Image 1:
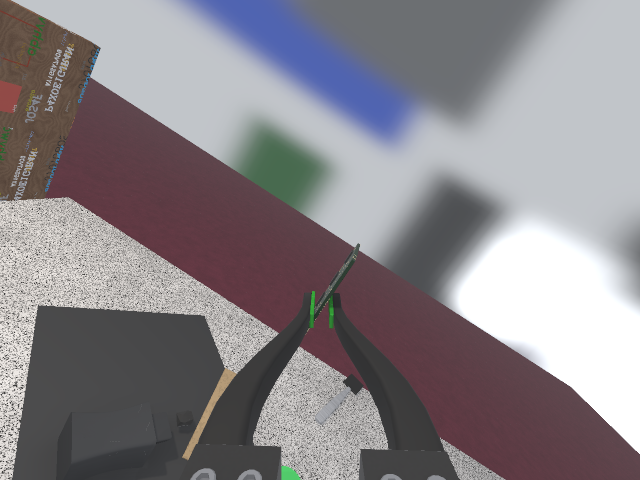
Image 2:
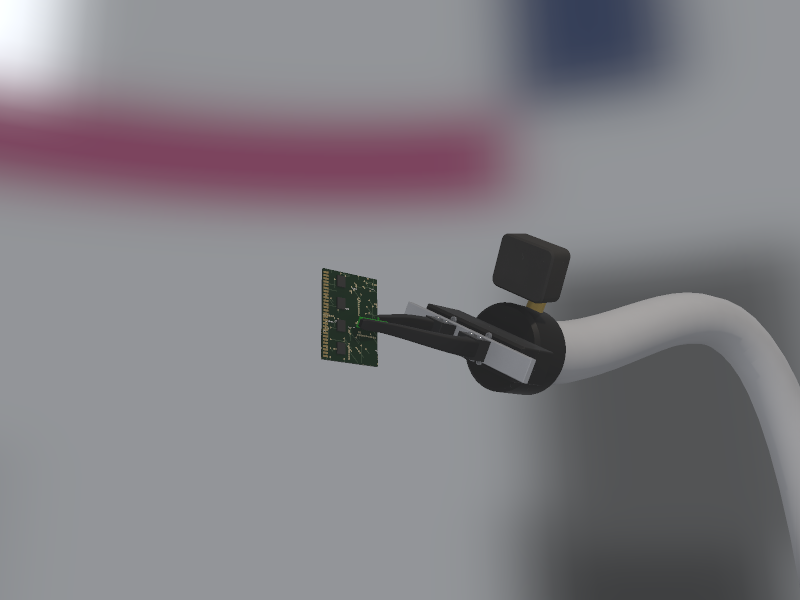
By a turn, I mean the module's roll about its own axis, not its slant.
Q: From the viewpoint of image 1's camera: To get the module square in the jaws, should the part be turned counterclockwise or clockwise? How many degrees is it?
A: Counterclockwise, 30 deg
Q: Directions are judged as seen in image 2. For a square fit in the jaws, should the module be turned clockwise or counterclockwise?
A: Clockwise
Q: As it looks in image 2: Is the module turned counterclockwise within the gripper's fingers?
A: Yes
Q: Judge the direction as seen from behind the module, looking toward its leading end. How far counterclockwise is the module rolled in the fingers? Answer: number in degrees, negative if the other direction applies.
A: -30
